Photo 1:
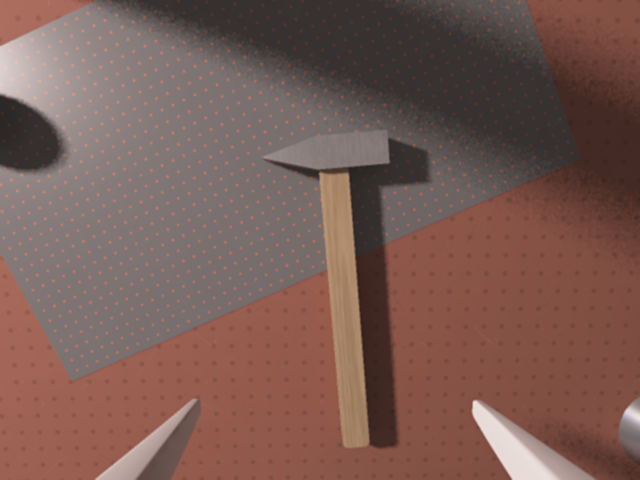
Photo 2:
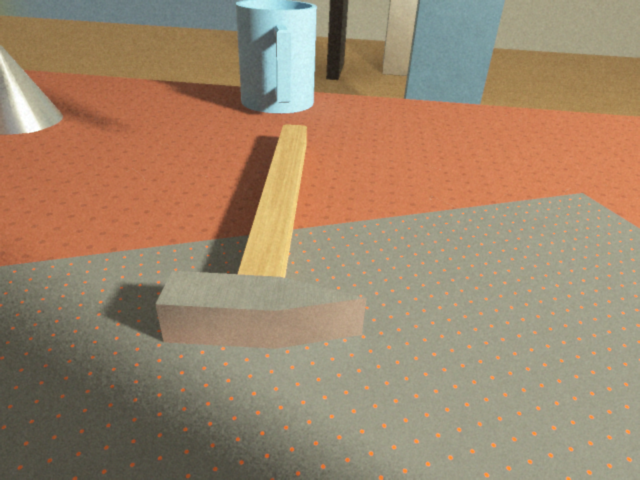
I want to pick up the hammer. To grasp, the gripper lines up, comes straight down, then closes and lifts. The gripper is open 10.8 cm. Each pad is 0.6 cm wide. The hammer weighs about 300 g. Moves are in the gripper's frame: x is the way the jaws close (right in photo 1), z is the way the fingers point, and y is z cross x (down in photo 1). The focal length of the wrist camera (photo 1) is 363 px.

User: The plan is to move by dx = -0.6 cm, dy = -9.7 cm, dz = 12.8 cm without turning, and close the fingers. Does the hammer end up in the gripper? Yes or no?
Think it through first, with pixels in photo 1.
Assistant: Open fingertips: [244, 174] and [395, 176]
Their height above the table: 0.9 cm
Way in: clear.
The fingers overlap it by 0.8 cm from their tips.
Width at the pads: 2.9 cm
Once gripped, the pads press on it head-on.
Weight: about 300 g
Center of mass: [337, 176], 0.2 cm horizontally from the middle of where it's gripped
The pads can hold that.
Answer: Yes
